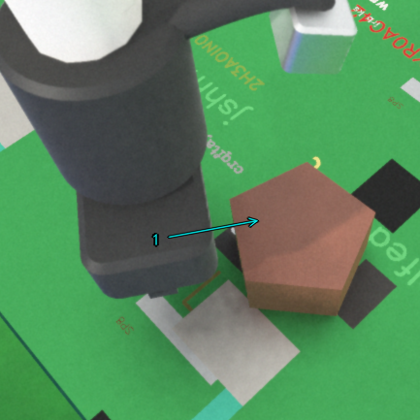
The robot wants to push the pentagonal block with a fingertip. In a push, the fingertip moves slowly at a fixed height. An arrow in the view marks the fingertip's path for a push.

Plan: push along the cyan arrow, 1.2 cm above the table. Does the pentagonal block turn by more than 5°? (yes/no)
yes

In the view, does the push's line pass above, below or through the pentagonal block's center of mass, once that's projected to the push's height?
Above it

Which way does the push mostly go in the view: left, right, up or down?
right

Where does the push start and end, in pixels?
From (168, 237) to (256, 220)
